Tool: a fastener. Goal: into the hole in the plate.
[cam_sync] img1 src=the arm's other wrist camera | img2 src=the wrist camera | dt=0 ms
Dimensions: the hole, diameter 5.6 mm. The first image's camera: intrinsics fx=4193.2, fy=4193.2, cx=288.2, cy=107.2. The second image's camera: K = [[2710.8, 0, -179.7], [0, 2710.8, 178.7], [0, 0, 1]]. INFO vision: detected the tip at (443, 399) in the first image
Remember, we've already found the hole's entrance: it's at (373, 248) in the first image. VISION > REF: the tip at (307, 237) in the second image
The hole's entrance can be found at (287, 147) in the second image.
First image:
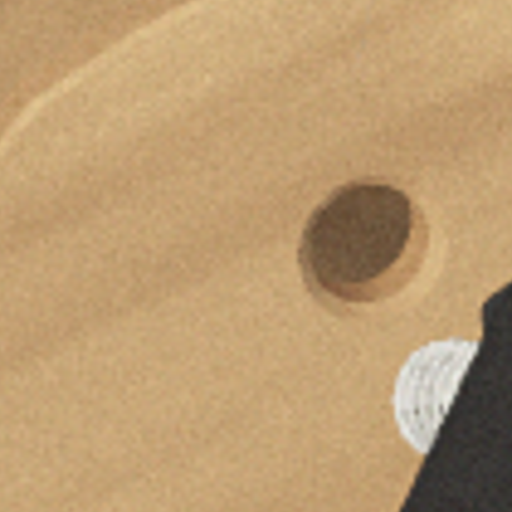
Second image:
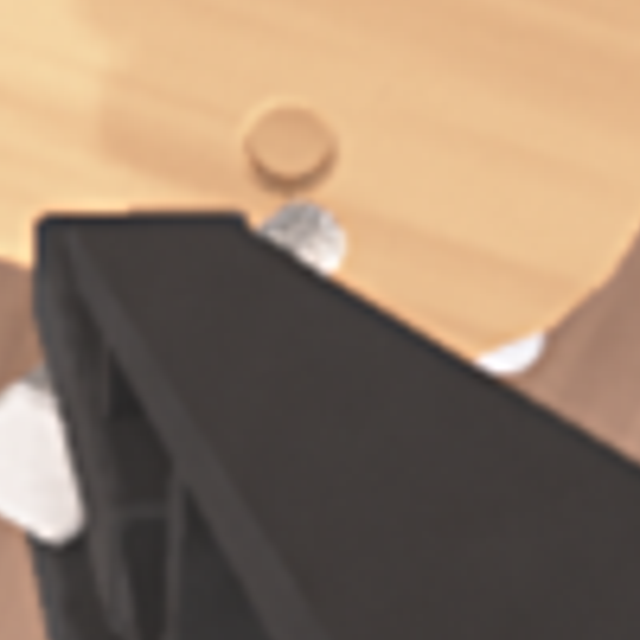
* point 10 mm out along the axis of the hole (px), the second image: (281, 185)
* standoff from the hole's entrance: 17.4 mm
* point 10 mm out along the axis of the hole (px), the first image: (442, 325)
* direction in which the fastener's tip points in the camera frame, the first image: [-0.46, 0.02, 0.89]
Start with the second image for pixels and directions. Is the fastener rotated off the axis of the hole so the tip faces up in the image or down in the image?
up
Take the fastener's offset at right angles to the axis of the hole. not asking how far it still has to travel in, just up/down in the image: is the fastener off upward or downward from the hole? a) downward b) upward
a
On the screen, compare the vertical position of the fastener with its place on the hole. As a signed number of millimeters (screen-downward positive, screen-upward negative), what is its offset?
+1.3 mm
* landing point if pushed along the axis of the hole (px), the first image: (322, 259)
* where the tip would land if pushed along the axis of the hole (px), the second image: (316, 167)
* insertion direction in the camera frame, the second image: [0.21, -0.25, 0.95]
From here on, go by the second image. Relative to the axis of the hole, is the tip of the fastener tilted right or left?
right
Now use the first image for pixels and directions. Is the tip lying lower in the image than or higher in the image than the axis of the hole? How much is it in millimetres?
0.3 mm lower
